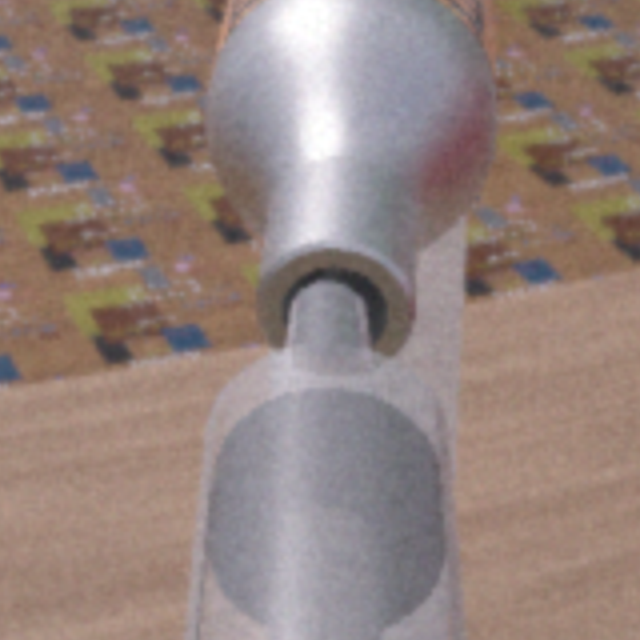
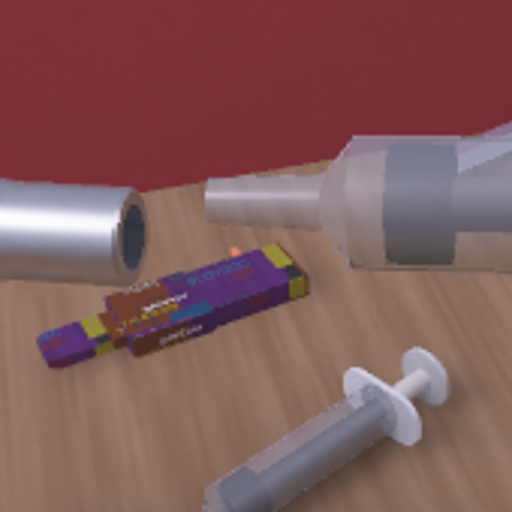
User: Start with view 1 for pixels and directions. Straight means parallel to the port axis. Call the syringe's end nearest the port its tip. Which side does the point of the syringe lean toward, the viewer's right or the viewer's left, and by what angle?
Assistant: The viewer's left, 2°
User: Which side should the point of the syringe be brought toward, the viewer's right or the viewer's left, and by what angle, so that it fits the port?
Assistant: The viewer's right, 2°
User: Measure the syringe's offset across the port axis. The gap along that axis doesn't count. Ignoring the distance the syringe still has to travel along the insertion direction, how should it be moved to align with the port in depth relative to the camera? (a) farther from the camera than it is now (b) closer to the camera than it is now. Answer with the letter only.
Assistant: a
